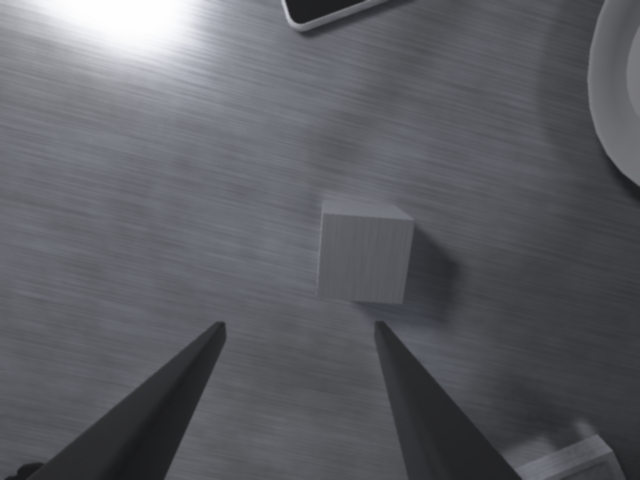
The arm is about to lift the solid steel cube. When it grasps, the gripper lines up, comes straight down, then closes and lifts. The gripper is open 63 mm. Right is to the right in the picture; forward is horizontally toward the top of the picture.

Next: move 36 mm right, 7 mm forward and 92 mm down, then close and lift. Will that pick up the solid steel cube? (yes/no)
yes

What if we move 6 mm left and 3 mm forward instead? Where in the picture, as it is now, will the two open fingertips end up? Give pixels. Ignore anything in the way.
[210, 324] and [359, 324]

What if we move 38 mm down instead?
[246, 292] and [363, 292]
